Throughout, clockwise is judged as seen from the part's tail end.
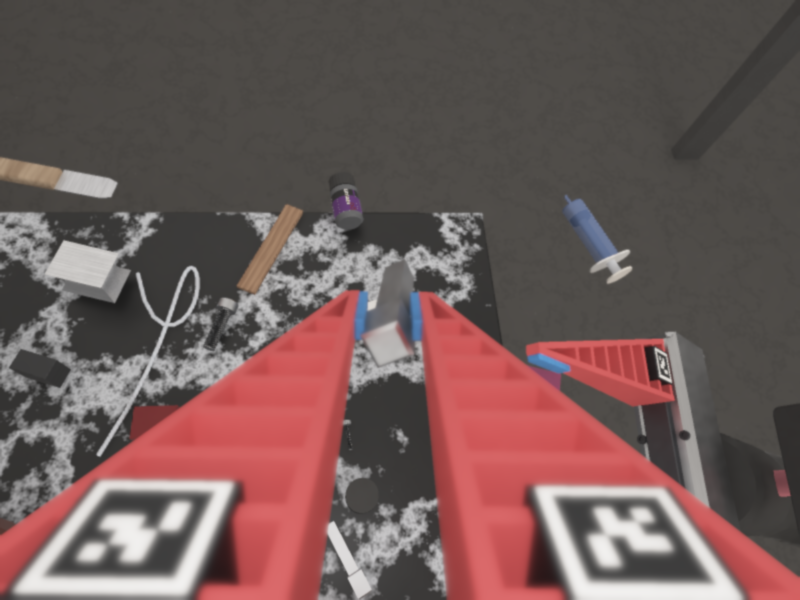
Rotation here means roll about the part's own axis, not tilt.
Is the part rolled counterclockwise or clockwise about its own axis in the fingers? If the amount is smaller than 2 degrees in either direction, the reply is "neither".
Counterclockwise
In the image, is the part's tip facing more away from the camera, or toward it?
Away
